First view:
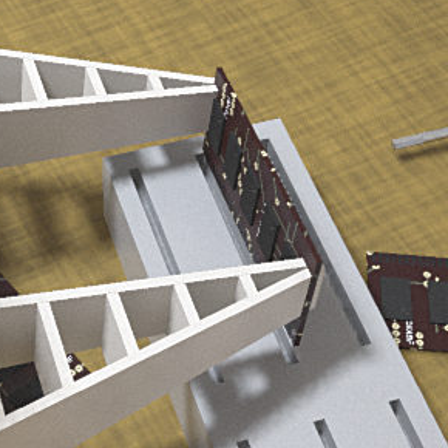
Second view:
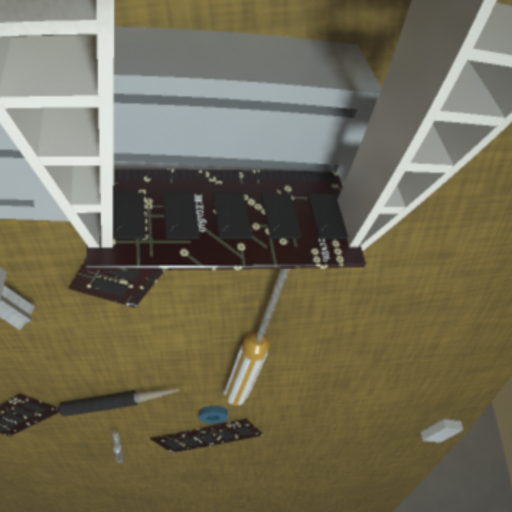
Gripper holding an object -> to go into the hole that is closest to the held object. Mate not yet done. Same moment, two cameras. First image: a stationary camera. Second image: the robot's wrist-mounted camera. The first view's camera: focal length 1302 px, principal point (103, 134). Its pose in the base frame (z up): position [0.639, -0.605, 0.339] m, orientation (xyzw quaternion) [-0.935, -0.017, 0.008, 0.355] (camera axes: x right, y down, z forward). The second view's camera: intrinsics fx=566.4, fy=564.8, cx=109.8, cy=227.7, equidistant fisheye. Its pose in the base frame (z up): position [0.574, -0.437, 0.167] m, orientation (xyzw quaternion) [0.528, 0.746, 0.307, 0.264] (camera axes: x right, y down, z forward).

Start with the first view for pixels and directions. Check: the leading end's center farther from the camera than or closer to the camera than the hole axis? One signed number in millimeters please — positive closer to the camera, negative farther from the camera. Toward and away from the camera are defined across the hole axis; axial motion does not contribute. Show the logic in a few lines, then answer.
The first view: leading end at (247, 242), hole at (243, 251)
The second view: leading end at (218, 171), hole at (214, 161)
Let g be the gap along the axis, d the offset away from the first view's camera, and s the offset to the right in the first view
s ≈ 0.7 mm
In the first view it looks 2.8 mm out along the axis: 0.6 g + 0.8 d = 2.8
In the second view it looks 0.7 mm across the axis (right is positive): 0.8 d - 0.6 s = 0.7
Solving: g = 2.8 mm, d = 1.4 mm
Answer: -1.4
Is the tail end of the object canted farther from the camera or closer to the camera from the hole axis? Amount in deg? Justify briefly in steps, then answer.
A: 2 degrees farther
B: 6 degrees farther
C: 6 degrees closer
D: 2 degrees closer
Leading end at (247, 242)
30 mm back along its center line: (263, 166)
If it were straight, that would be at (256, 174)
The difference has a component of 8.9 px farther from the camera
At about 2.86 px/mm, that's 8.9 / 2.86 = 3.1 mm
Its tail end leans asin(3.1 / 30) = 6° that way, so its leading end points closer to the camera
Answer: B
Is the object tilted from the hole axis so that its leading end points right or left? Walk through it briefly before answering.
Leading end at (247, 242)
30 mm back along its center line: (263, 166)
If it were straight, that would be at (256, 174)
The difference has a component of 6.6 px right
At about 3.79 px/mm, that's 6.6 / 3.79 = 1.7 mm
Its tail end leans asin(1.7 / 30) = 3° that way, so its leading end points left
Answer: Left
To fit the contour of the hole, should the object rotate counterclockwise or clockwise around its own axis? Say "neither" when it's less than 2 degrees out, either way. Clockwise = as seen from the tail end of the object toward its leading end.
neither
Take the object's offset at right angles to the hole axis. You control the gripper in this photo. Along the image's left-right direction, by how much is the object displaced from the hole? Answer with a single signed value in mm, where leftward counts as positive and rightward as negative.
-0.7 mm
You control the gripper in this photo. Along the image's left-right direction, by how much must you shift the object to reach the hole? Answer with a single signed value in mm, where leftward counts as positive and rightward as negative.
+0.7 mm
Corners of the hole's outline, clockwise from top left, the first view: (194, 155), (204, 153), (298, 362), (287, 364)
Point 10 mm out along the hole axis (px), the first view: (246, 230)
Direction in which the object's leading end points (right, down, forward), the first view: [-0.07, 0.73, 0.68]
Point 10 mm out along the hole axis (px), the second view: (216, 184)
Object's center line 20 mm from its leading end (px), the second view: (226, 225)
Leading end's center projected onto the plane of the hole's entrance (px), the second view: (217, 164)
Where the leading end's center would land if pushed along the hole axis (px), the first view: (246, 248)
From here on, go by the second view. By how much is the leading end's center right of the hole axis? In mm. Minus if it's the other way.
0.7
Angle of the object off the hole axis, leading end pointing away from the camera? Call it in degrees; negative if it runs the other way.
-6
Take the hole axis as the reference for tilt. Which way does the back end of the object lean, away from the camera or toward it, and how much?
Away from the camera, 6 degrees.
